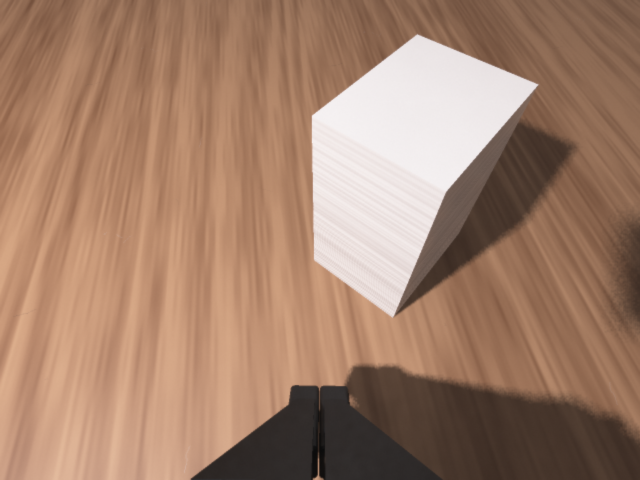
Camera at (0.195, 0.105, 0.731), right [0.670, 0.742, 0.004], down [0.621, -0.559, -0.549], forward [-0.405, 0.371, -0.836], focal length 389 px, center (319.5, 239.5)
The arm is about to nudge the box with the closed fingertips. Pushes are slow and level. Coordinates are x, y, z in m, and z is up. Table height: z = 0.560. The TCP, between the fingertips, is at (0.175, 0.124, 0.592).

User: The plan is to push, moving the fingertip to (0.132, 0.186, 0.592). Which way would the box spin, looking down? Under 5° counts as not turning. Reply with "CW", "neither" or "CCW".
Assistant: CW
